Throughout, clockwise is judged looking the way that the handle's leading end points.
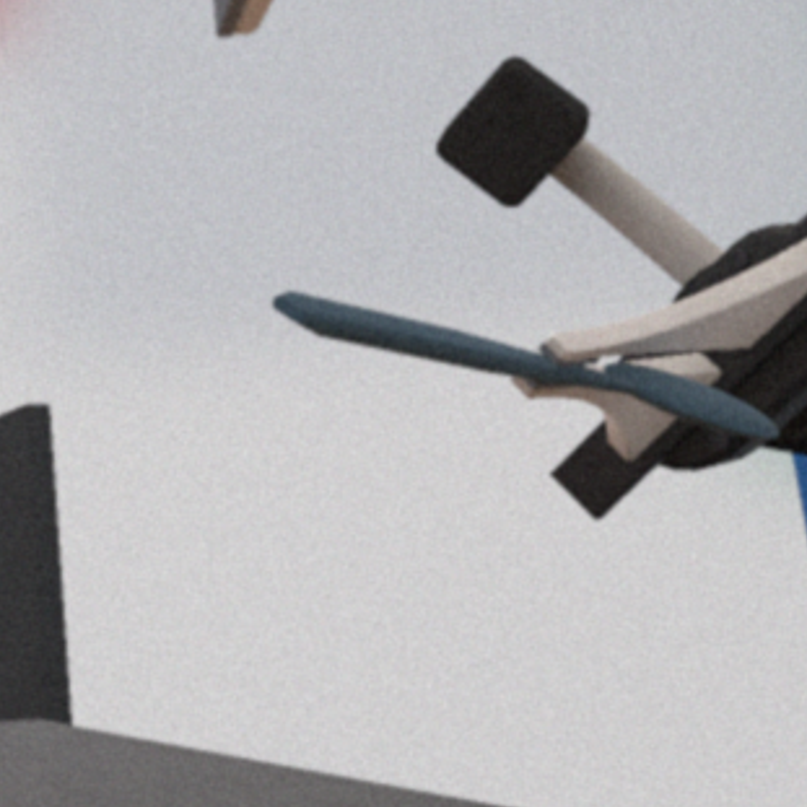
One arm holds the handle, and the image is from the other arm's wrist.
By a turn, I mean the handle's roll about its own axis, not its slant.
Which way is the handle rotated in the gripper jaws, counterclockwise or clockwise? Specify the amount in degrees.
clockwise, 17°

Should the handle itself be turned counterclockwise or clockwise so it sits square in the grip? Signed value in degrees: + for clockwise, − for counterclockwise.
-17
